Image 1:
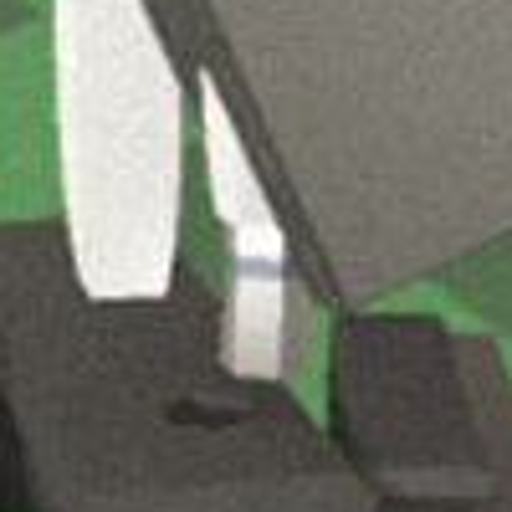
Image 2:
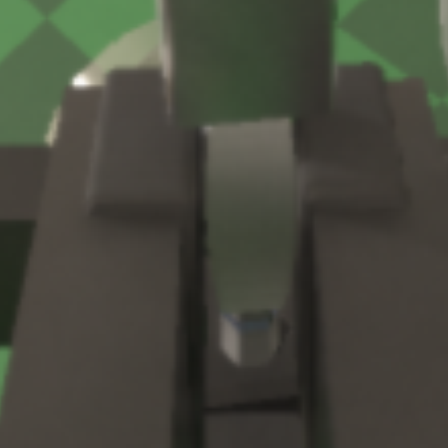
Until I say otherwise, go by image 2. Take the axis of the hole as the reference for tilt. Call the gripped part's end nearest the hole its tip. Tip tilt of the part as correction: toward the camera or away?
As correction, the tip should be tilted 3° toward the camera.
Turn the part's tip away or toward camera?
toward
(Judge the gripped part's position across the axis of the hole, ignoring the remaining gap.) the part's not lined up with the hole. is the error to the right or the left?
to the left
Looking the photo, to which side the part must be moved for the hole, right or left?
Right
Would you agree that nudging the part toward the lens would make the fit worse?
Yes
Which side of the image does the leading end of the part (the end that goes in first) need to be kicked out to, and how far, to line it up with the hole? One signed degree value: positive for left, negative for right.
-6°
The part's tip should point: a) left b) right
b
